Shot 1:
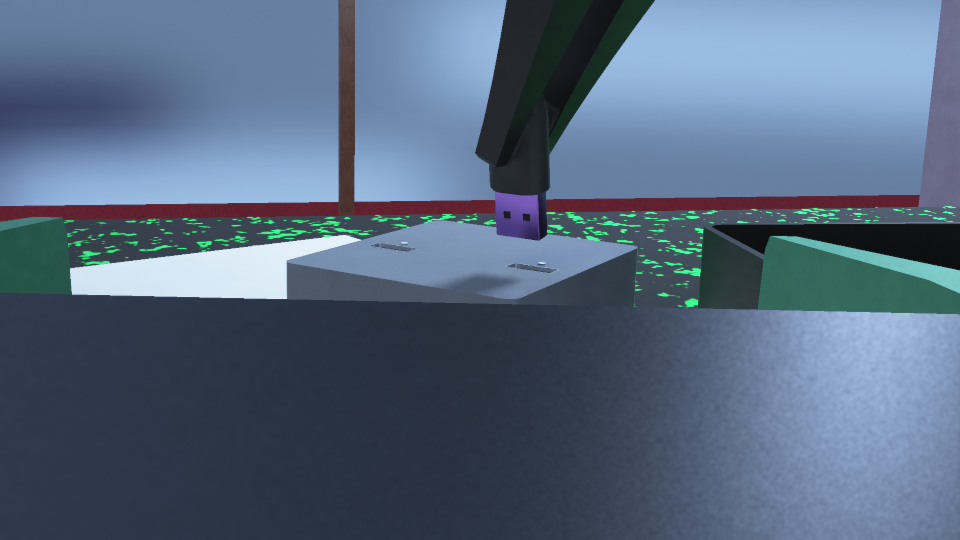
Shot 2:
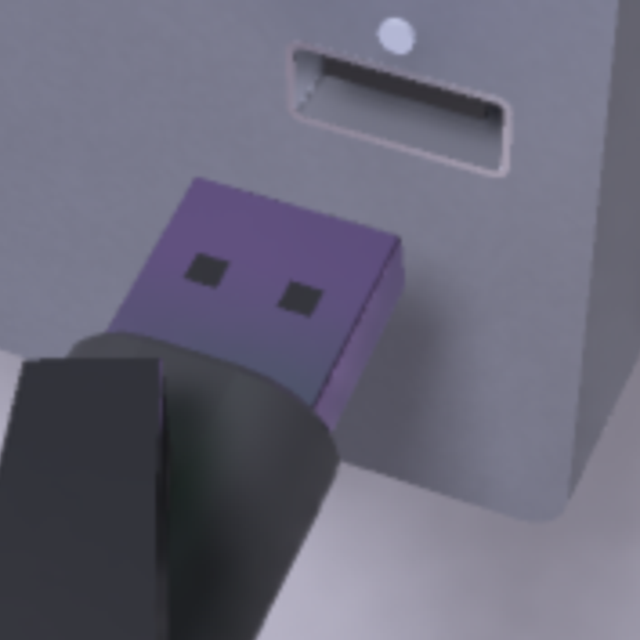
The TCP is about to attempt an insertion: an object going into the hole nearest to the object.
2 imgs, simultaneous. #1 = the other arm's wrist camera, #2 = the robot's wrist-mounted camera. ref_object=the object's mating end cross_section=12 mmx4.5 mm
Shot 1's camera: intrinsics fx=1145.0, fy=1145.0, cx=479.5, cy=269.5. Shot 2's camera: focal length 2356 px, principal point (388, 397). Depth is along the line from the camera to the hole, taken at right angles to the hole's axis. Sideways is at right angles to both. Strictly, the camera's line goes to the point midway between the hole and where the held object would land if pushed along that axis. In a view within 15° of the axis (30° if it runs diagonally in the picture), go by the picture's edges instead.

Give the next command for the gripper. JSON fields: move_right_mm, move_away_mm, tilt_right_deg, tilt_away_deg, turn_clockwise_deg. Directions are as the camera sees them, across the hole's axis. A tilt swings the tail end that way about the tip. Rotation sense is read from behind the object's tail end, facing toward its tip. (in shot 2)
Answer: {"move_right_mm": 0.8, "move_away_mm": -3.0, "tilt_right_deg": -4, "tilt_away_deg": -8, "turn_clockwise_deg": 0}
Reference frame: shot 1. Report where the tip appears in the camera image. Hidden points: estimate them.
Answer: (521, 235)
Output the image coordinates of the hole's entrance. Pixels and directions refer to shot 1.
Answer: (532, 268)
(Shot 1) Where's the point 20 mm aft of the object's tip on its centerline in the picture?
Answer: (518, 156)
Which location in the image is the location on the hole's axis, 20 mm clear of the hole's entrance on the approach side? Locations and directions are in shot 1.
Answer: (535, 188)
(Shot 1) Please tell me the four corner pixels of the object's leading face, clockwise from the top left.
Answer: (496, 235), (505, 229), (547, 235), (539, 241)
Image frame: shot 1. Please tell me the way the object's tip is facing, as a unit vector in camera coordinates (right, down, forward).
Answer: [0.05, 0.93, 0.36]
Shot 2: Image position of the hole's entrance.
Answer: (397, 109)
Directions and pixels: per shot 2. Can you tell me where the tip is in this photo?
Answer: (301, 229)
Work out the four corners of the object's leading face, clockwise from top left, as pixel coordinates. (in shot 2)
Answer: (194, 172), (403, 233), (407, 285), (204, 224)
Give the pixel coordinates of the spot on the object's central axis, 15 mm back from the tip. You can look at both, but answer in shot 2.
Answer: (182, 451)
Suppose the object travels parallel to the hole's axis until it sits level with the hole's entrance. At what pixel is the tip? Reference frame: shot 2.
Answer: (364, 132)
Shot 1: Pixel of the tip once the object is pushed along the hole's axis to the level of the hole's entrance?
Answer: (520, 268)
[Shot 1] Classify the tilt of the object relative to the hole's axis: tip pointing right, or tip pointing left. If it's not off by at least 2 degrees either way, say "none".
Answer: Right
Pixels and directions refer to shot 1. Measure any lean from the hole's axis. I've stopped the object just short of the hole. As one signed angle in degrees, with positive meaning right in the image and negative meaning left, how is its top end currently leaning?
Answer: -4°
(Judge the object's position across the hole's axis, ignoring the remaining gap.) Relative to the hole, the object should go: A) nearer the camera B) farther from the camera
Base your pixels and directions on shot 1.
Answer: B
